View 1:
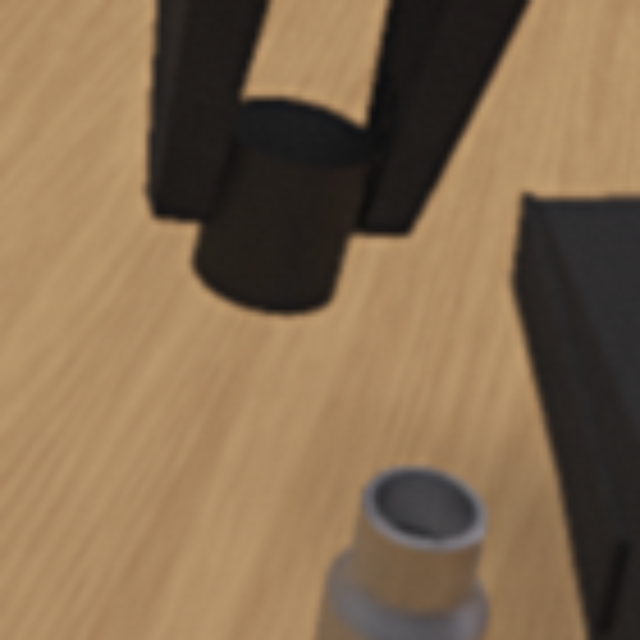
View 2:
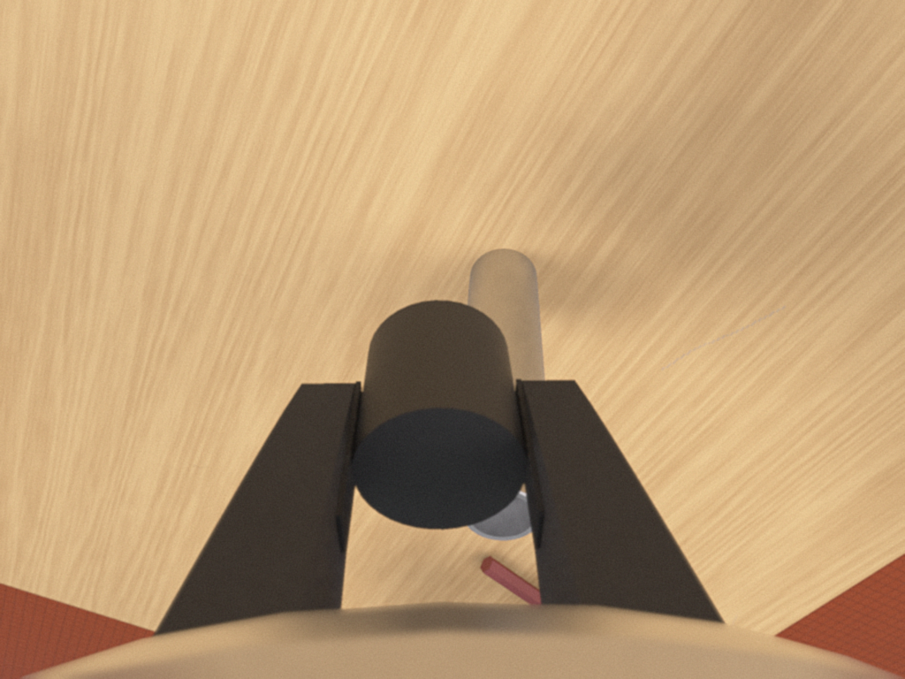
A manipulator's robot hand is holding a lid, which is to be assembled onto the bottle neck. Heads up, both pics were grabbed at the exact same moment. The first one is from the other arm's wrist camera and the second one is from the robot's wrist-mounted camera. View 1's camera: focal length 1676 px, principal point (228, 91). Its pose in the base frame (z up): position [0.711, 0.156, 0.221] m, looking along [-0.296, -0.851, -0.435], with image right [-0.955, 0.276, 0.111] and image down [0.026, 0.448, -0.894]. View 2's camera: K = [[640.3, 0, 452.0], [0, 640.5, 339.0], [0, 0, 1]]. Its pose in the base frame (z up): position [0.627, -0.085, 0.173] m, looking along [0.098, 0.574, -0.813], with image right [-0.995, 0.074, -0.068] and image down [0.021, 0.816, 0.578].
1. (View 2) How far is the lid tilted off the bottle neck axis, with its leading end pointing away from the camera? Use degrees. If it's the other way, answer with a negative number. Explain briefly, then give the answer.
If it were straight, the lid would be seen about 37° from end-on
It's seen about 37° from end-on
Its back end leans 37 - 37 = 0°
Answer: 0

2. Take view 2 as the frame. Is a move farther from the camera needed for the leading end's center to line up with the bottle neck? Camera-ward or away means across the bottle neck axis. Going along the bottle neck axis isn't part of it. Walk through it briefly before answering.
View 2: leading end at (438, 358), bottle neck at (501, 516)
View 1: leading end at (263, 275), bottle neck at (425, 504)
Let g be the gap along the axis, d the offset away from view 2's camera, and s the offset to the right in view 2
s ≈ -12.0 mm
In view 2 it looks -22.3 mm out along the axis: 0.77 g + 0.63 d + 0.04 s = -22.3
In view 1 it looks 25.1 mm out along the axis: 0.78 g - 0.57 d + 0.25 s = 25.1
Solving: g = 5.7 mm, d = -41.6 mm
Answer: yes

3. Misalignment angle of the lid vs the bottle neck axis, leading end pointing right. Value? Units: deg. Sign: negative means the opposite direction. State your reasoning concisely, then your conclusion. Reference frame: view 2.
Leading end at (438, 358)
20 mm back along its center line: (439, 456)
If it were straight, that would be at (424, 456)
The difference has a component of 15.2 px right
At about 8.13 px/mm, that's 15.2 / 8.13 = 1.9 mm
Its back end leans asin(1.9 / 20) = 5° that way, so its leading end points left
Answer: -5

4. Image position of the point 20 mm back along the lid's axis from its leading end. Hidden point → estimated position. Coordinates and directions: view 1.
(294, 149)

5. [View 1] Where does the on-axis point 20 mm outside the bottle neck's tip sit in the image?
(453, 368)

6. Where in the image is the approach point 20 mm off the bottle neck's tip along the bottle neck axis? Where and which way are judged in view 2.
(500, 612)

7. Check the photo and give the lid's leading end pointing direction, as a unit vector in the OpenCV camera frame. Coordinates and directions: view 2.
[-0.03, -0.58, 0.82]

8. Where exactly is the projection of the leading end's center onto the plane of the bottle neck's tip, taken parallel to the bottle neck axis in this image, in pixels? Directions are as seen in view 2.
(441, 335)

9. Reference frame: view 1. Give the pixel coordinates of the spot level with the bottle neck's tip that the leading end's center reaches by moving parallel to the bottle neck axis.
(258, 310)

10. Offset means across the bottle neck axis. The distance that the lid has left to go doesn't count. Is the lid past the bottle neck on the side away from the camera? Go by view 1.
Yes

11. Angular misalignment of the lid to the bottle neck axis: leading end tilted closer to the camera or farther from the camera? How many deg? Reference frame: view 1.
closer, 2°
